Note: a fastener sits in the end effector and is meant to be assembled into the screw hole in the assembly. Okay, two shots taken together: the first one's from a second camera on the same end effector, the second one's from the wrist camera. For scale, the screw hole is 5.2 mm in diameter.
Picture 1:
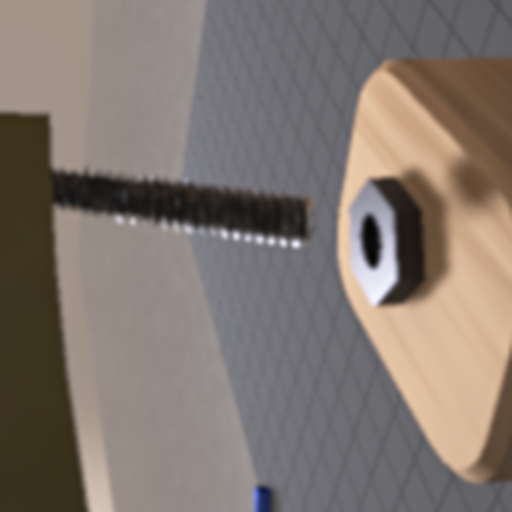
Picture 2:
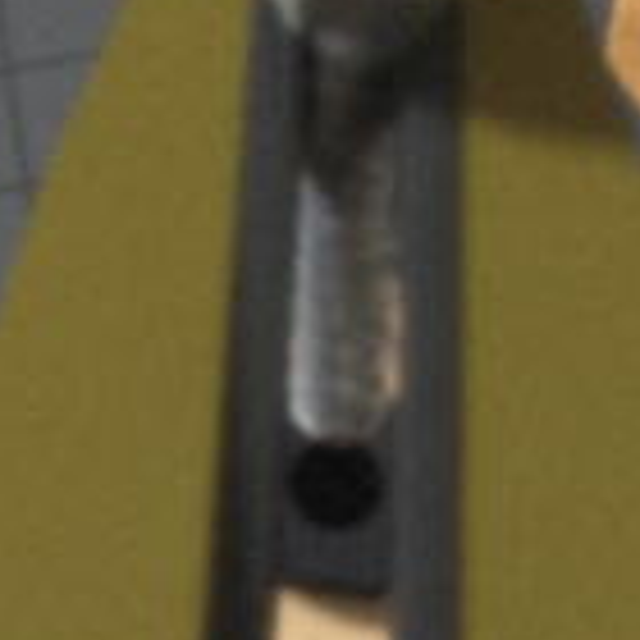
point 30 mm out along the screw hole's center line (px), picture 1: x=46, y=250
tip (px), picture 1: x=307, y=221
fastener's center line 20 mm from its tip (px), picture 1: x=94, y=193
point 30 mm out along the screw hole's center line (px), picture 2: x=345, y=232
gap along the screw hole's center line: 5.4 mm
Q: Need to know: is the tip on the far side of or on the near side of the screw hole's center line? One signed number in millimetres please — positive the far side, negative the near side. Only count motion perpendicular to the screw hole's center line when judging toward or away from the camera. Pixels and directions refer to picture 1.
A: 1.2
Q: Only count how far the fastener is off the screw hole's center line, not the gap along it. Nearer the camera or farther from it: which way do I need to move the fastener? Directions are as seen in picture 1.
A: Nearer the camera.
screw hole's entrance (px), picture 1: x=371, y=241
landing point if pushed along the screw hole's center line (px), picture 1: x=364, y=220
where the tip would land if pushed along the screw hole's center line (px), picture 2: x=338, y=439
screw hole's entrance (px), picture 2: x=336, y=482
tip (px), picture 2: x=339, y=401
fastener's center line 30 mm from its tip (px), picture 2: x=360, y=12
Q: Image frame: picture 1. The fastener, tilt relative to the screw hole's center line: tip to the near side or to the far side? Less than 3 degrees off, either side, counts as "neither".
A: near side
